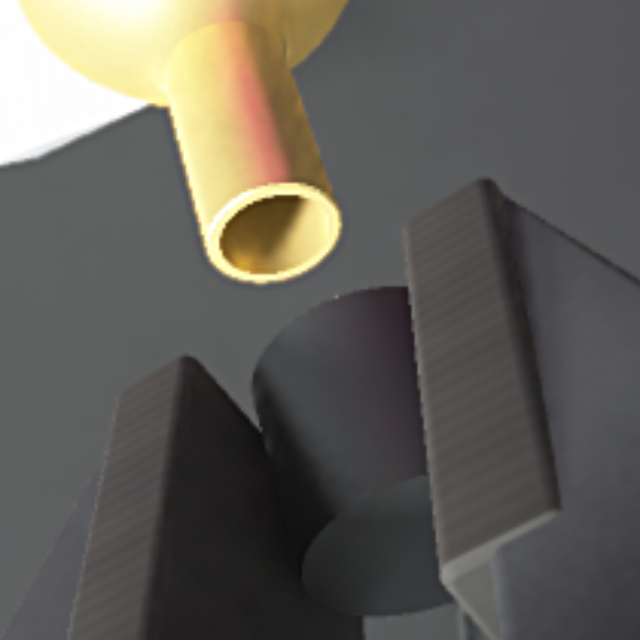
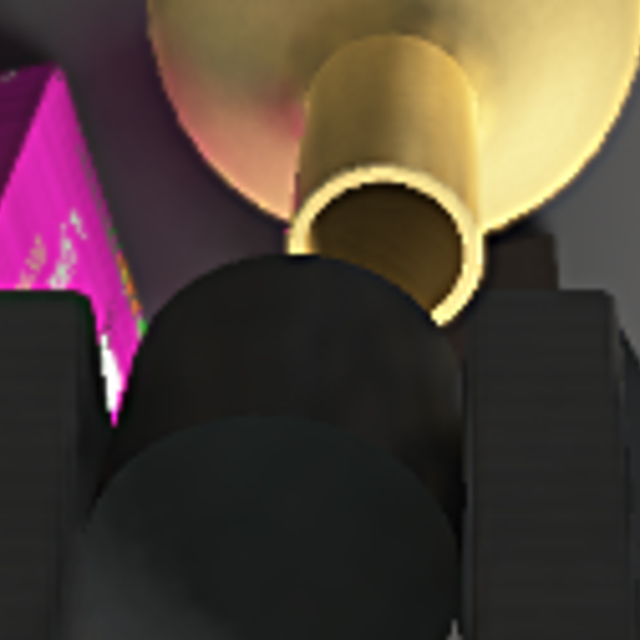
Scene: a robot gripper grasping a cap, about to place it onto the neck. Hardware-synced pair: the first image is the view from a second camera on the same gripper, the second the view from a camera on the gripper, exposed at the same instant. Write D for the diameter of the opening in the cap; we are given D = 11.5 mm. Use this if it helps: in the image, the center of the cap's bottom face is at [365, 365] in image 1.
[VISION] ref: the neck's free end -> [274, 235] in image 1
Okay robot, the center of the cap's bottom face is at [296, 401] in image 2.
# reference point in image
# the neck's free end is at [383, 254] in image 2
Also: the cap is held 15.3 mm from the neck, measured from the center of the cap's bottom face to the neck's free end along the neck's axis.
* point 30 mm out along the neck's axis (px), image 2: [367, 567]
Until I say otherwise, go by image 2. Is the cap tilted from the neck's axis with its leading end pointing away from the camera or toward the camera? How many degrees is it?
toward, 0.9 deg
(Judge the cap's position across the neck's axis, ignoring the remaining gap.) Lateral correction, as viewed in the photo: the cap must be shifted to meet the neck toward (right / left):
Right
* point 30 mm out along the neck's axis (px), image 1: [376, 575]
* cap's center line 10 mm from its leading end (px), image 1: [405, 483]
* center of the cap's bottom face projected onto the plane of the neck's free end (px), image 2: [312, 259]
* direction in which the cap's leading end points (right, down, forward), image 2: [0.03, -0.49, 0.87]
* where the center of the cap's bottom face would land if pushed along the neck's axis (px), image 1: [313, 207]
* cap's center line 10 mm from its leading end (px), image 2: [280, 516]
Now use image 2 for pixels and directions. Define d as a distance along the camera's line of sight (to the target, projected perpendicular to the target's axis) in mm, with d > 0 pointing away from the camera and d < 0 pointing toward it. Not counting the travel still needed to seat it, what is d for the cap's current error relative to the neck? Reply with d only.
0.6
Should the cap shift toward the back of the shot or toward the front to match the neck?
Toward the front
